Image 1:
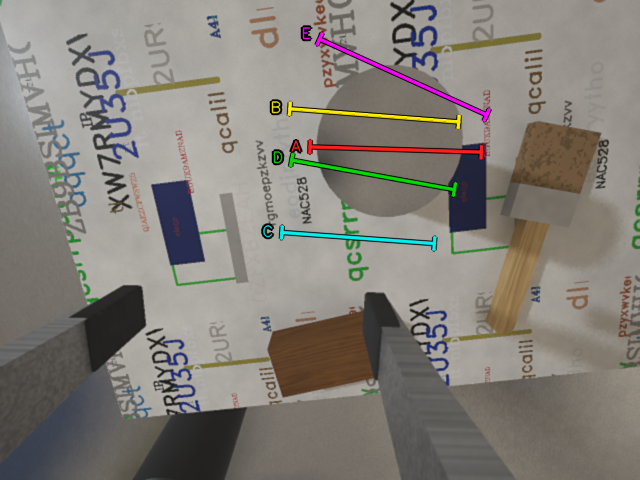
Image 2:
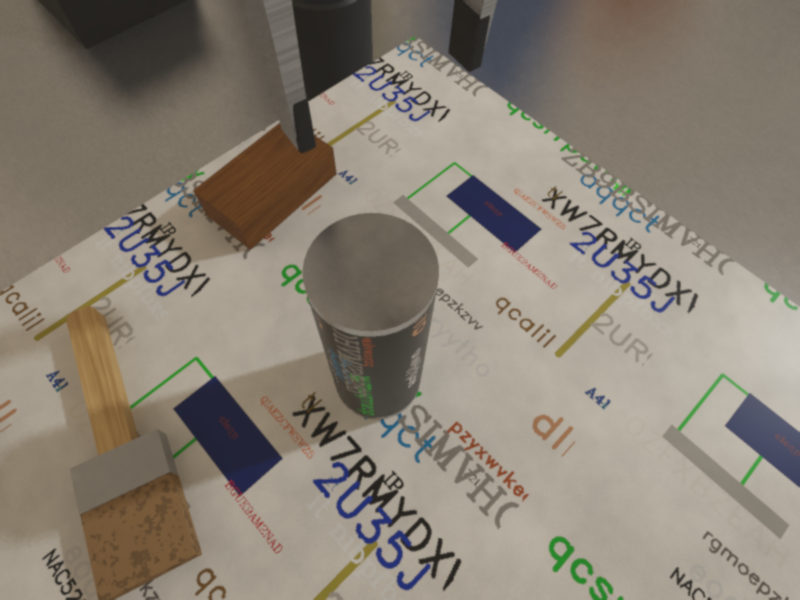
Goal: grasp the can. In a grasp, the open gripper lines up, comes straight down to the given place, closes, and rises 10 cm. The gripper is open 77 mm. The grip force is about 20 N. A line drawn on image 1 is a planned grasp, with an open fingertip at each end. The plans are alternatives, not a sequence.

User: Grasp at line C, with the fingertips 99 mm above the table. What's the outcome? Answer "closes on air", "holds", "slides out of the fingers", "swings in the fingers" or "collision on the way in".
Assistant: closes on air

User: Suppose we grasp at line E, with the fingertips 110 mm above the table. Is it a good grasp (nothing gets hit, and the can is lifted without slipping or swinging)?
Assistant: No.
